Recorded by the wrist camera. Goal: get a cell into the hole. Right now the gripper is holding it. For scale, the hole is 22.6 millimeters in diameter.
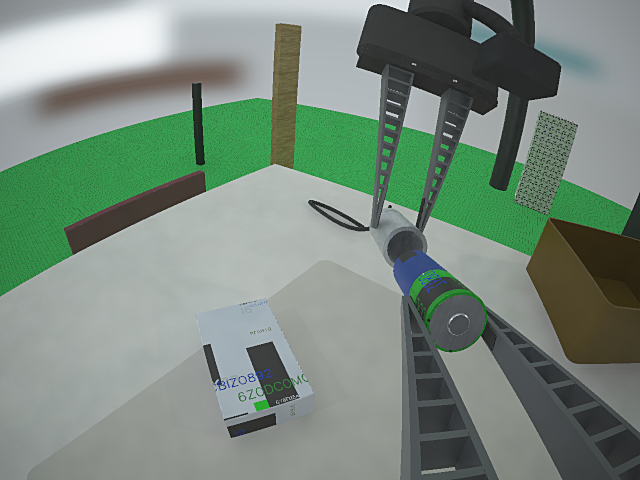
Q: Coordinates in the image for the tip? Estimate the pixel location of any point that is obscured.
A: (413, 269)
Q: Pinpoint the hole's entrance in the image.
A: (405, 248)
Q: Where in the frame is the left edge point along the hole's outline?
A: (387, 248)
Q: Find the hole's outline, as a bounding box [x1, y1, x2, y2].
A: [387, 230, 423, 266]
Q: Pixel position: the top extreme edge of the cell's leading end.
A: (414, 249)
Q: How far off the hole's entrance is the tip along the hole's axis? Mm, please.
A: 31 mm
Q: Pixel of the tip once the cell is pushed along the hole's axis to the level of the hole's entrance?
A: (399, 250)
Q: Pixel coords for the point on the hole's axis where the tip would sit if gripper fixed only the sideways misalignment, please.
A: (419, 267)
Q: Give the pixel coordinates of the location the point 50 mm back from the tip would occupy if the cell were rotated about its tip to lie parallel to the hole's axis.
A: (446, 318)
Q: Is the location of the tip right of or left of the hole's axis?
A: Left
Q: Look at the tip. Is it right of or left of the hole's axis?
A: Left
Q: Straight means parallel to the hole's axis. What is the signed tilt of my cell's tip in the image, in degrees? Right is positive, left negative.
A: 4°
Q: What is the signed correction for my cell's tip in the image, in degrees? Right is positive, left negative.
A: -4°
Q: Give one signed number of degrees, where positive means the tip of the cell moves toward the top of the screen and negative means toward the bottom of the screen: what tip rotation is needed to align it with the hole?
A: 8
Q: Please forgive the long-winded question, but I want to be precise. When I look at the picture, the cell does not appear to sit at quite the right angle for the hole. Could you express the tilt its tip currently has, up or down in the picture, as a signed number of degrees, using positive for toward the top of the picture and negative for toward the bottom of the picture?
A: -8°
